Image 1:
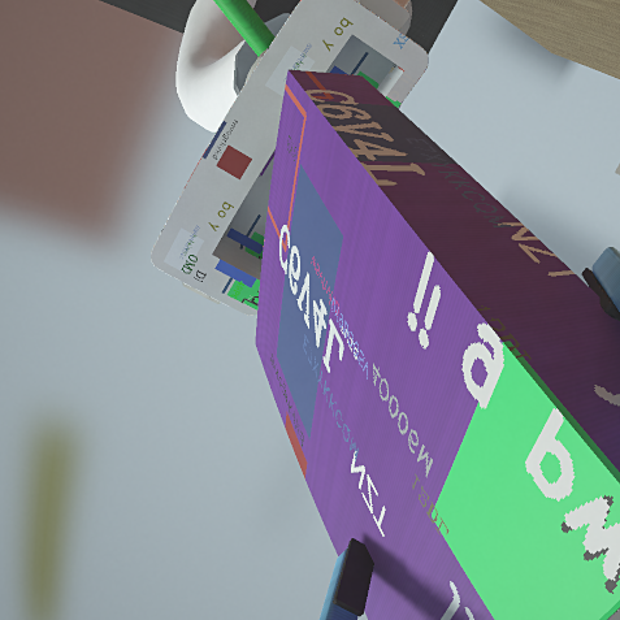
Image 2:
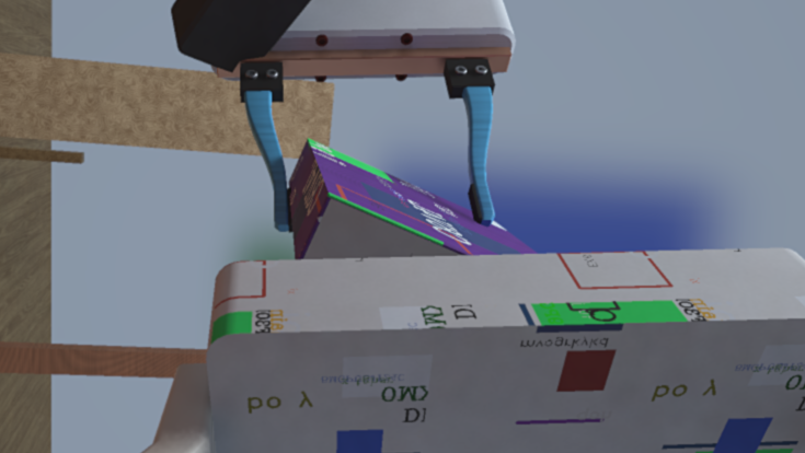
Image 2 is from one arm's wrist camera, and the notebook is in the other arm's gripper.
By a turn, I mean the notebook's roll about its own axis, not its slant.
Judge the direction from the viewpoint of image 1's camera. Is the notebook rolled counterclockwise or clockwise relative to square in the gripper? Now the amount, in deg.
25° counterclockwise
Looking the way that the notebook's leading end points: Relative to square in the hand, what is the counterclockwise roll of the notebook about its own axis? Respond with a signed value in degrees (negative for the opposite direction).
25
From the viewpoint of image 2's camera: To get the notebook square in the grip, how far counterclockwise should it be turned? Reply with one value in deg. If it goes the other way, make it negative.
25
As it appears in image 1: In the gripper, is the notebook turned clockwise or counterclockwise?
Counterclockwise
